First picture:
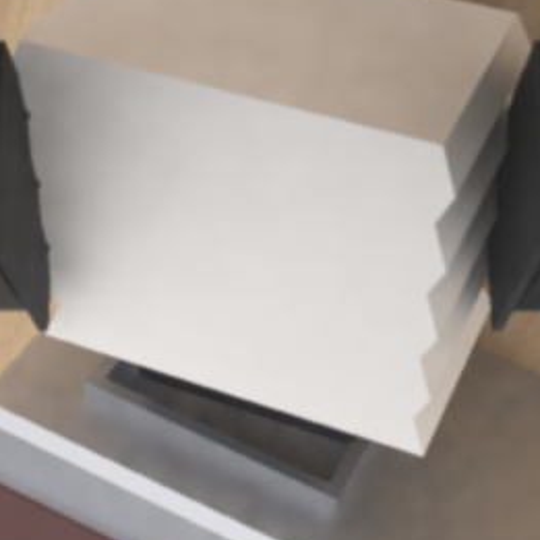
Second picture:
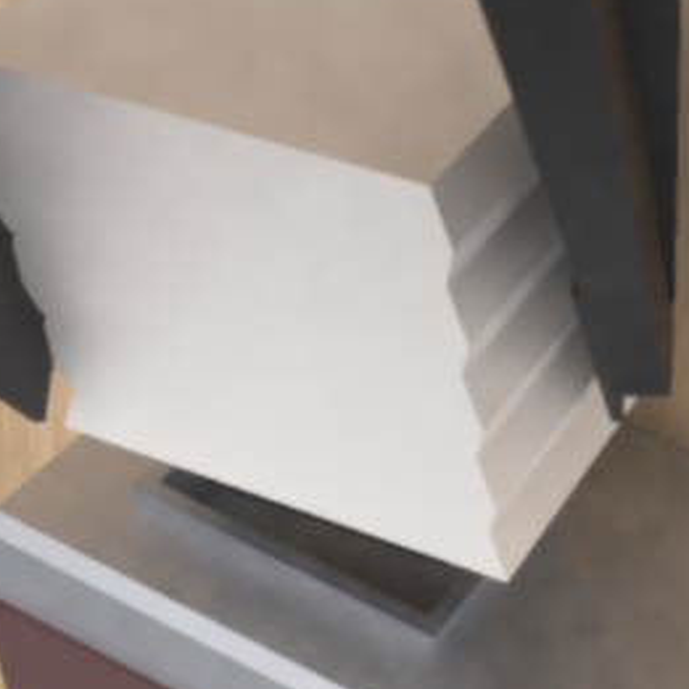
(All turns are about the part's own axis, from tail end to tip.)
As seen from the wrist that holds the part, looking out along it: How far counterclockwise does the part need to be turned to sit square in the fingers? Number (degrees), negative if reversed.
23

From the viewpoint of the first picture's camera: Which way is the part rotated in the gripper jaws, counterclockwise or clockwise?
clockwise

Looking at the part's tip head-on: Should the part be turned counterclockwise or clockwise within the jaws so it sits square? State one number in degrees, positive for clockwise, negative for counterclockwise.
23
